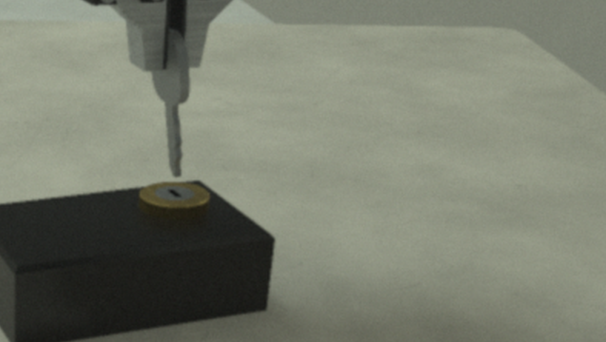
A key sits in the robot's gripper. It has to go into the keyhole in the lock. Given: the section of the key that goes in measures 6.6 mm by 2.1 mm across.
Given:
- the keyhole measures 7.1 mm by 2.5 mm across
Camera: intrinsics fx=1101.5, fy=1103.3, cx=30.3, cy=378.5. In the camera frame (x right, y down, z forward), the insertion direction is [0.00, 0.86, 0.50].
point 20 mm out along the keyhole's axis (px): (178, 132)
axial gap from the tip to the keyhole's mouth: 6 mm
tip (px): (177, 176)
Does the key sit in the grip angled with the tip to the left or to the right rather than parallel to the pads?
right
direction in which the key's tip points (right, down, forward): [0.13, 0.88, 0.45]
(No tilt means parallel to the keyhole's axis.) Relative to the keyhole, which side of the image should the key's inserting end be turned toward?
Left
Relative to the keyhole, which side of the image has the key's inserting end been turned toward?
Right
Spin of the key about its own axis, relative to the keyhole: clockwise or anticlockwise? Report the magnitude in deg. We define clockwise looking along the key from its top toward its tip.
Can't tell exactly from this view: probably between 9° clockwise and 25° anticlockwise. I'd look again from closer, or from another side.
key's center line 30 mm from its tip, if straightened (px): (183, 82)
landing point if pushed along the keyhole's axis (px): (176, 194)
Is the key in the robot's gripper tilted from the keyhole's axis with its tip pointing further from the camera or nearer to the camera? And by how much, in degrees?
nearer, 2°
